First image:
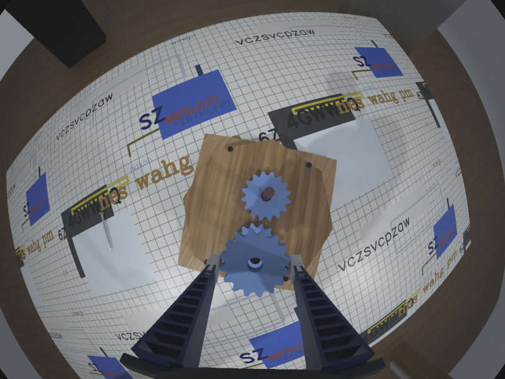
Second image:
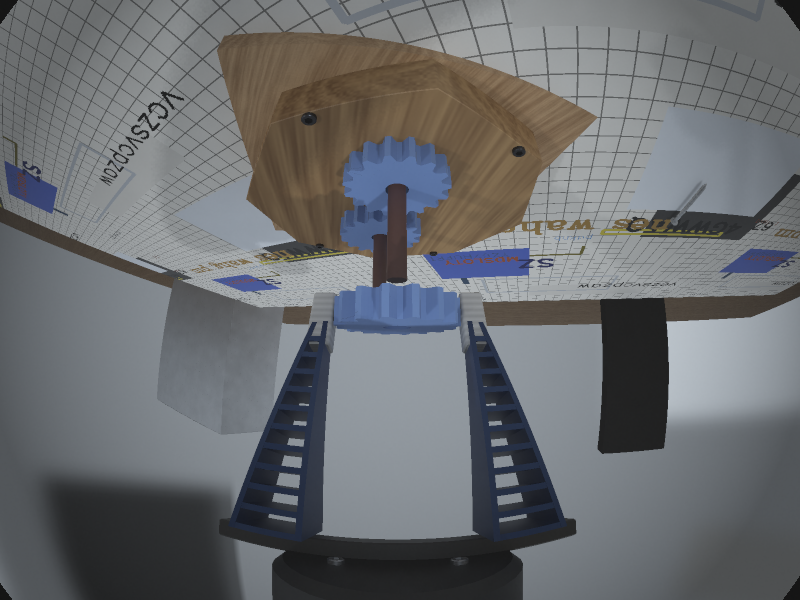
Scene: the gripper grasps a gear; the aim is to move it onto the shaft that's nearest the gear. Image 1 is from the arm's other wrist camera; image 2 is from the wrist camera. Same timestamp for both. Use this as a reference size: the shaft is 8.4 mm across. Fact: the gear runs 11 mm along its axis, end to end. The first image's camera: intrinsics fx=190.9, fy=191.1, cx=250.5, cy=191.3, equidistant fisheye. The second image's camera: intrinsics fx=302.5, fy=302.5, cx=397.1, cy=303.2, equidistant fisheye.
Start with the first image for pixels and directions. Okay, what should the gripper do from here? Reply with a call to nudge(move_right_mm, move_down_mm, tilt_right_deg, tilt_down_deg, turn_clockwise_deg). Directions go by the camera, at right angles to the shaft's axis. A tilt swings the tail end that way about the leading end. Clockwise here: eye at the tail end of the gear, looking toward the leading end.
nudge(0.1, 0.8, 0, 0, 0)
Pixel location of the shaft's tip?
[255, 259]
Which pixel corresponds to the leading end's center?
[255, 260]
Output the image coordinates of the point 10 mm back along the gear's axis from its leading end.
[255, 264]
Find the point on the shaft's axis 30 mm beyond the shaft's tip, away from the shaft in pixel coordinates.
[255, 271]
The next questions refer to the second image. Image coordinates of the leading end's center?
[397, 300]
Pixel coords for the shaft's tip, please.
[396, 280]
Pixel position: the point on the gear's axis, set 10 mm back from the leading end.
[397, 324]
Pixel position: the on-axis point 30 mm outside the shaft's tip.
[396, 354]
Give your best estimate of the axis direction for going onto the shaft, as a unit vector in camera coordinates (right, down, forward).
[0.00, -0.98, 0.22]
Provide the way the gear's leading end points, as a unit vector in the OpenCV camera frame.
[0.00, -0.98, 0.21]
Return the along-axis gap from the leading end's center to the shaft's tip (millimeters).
8
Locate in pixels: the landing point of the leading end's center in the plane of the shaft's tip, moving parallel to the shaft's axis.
[397, 280]
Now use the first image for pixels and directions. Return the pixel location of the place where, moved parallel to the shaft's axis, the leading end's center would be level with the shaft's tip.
[255, 258]
